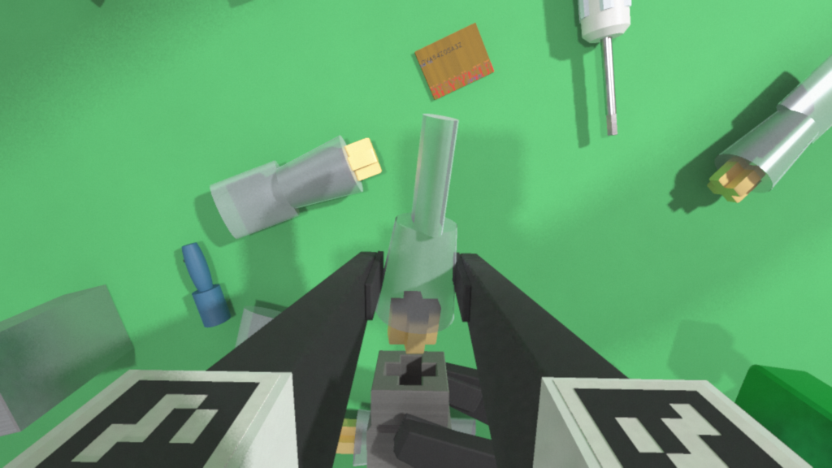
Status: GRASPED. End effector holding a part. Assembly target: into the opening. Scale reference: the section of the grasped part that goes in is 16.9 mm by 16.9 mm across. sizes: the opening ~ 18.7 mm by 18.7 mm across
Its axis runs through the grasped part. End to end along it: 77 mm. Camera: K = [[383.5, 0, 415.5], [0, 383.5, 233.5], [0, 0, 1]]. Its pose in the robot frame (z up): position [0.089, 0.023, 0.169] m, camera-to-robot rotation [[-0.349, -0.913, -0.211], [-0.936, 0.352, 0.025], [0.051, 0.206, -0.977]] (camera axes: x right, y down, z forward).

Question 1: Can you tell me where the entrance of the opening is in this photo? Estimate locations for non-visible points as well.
(410,369)
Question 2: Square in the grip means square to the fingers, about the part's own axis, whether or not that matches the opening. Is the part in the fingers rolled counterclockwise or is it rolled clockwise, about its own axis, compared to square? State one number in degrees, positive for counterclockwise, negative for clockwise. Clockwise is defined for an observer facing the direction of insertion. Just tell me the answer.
9.7
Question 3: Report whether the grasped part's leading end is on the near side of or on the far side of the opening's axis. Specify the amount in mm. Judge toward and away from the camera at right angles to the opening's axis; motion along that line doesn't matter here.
Far side, 1 mm
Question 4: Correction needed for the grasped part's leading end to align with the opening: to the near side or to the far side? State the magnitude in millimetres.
Near side, 1 mm
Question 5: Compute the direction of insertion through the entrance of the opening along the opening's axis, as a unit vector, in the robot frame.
[-0.93, 0.36, -0.02]
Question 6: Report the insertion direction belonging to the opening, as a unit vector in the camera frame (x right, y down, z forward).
[-0.01, 0.97, 0.23]
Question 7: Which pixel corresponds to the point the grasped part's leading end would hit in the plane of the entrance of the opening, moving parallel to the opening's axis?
(410,368)
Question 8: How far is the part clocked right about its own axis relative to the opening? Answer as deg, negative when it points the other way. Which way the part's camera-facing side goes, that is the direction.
10.0
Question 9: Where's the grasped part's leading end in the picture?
(411,339)
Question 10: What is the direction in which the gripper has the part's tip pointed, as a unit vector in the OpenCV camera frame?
[-0.11, 0.94, 0.33]
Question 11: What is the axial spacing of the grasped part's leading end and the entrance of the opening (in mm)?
11 mm
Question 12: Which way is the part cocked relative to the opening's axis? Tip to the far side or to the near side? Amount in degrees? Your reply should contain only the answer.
Far side, 6.6°
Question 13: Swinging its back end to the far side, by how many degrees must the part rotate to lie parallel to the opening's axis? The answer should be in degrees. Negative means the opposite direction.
6.6
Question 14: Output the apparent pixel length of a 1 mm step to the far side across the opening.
1.6
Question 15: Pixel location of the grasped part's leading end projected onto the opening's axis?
(411,340)
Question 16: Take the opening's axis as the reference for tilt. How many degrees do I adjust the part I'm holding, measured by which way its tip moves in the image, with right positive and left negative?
5.6°
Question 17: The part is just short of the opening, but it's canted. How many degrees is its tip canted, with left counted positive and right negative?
+5.6°
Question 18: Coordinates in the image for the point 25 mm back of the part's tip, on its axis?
(419,277)
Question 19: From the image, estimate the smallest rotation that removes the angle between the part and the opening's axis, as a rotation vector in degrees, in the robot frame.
[2, 6, 5]
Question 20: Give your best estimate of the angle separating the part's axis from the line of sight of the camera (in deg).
55.1°
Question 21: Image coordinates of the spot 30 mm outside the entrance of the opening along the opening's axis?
(411,291)
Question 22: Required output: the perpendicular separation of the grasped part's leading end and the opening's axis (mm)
1 mm
